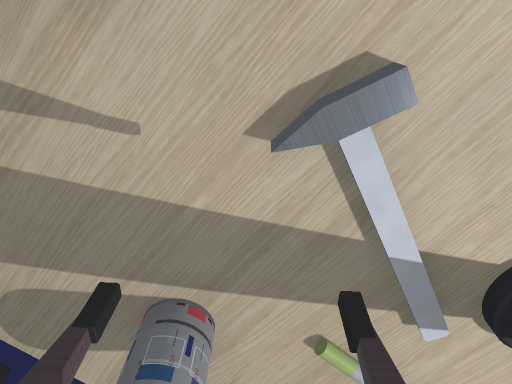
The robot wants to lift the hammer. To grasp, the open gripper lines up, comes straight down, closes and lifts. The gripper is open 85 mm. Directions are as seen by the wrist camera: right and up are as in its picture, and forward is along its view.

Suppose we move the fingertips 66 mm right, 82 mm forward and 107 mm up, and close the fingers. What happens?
It slips out as the fingers close.
